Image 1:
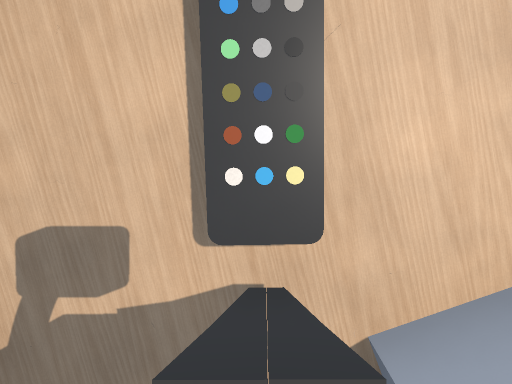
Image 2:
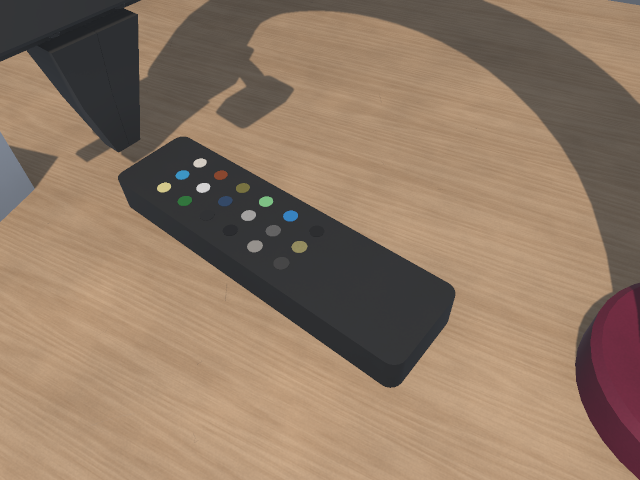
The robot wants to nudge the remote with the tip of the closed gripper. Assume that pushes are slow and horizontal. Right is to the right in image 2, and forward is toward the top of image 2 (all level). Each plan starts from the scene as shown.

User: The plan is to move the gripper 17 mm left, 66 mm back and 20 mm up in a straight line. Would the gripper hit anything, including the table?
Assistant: No

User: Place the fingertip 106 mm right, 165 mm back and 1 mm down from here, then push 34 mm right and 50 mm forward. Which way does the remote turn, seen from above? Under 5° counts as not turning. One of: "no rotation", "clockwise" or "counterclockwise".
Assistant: counterclockwise

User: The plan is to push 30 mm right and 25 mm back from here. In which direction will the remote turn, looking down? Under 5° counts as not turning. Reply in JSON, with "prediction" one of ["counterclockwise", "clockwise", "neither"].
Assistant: {"prediction": "neither"}

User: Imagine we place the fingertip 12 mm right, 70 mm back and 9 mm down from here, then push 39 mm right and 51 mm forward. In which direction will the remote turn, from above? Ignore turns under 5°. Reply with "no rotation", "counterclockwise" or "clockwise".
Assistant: clockwise

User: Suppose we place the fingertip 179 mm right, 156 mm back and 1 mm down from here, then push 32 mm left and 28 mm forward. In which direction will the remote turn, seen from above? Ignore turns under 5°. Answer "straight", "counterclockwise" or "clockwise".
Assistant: straight

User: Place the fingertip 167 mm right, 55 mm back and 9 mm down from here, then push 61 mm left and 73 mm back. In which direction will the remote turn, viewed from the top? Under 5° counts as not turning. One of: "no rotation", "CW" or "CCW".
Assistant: CW

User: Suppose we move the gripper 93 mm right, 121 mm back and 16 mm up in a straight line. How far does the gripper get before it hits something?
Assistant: About 21 mm

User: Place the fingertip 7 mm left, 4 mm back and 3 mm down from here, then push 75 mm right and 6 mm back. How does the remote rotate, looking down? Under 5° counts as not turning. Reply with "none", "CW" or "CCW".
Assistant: CW

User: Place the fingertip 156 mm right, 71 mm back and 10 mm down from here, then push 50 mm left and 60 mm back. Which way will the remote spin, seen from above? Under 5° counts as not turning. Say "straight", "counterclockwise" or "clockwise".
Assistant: clockwise

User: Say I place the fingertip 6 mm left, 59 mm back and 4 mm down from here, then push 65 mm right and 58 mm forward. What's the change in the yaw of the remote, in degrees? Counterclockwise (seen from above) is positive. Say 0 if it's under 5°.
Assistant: -34

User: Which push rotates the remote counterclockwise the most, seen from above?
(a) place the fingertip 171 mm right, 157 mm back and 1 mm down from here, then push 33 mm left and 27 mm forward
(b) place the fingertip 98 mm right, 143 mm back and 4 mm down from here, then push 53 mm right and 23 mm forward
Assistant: (b)
